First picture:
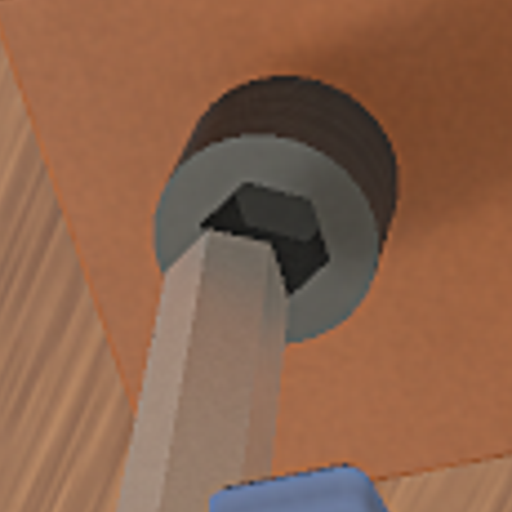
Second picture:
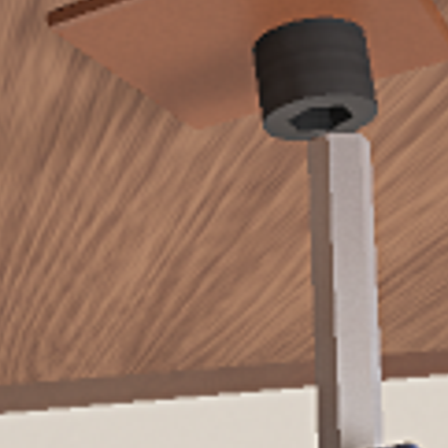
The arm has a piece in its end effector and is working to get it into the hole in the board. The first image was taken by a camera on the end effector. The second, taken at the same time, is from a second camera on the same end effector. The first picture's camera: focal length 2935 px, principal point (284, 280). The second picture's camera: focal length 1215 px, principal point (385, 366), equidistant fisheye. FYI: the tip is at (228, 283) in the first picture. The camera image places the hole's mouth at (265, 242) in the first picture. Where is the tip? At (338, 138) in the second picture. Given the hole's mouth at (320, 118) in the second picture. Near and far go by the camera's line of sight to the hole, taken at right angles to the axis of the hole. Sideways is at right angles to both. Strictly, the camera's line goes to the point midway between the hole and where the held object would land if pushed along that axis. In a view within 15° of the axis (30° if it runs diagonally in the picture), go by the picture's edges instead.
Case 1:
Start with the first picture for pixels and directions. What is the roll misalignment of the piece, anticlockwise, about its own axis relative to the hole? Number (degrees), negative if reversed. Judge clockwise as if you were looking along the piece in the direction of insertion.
0
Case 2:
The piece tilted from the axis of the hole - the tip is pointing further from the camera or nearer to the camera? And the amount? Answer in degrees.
4° further
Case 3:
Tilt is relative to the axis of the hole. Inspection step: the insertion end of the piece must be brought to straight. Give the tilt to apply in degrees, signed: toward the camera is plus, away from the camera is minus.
4°
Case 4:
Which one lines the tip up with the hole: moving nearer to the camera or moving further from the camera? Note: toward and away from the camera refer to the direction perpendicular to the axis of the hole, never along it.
Nearer
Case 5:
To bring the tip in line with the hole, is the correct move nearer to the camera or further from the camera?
Nearer
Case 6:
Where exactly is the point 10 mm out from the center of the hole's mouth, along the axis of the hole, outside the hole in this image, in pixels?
(236, 315)
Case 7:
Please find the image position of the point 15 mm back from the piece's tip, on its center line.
(211, 392)
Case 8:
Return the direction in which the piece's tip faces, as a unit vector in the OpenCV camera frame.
[0.04, -0.38, 0.92]
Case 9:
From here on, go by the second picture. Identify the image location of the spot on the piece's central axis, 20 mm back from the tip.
(345, 312)
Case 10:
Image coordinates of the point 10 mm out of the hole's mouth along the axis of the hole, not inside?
(333, 199)
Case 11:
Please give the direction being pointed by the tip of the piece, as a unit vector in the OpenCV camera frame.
[-0.05, -0.99, 0.14]
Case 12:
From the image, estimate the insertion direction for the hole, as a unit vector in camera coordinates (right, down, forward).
[-0.16, -0.97, 0.17]
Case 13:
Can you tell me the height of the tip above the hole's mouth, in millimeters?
3.3
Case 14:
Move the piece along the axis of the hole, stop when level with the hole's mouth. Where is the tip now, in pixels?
(334, 112)
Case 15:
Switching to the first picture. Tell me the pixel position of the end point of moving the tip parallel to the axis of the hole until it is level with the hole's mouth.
(237, 259)
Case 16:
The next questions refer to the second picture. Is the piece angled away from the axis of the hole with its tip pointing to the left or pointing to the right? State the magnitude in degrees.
7° right
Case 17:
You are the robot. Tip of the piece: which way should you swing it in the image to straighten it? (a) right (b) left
b
